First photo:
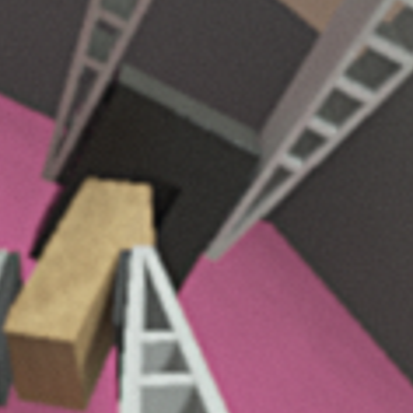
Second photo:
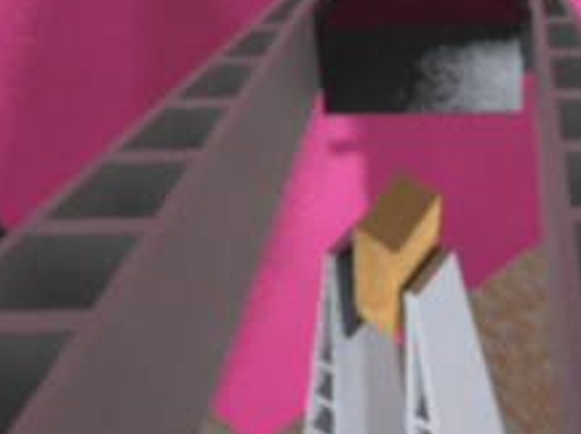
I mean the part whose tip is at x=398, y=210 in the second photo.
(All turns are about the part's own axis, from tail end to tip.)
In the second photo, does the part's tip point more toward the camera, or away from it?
toward
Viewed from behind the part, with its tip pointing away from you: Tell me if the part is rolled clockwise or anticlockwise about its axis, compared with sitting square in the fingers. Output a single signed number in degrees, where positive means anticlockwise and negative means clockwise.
2.0
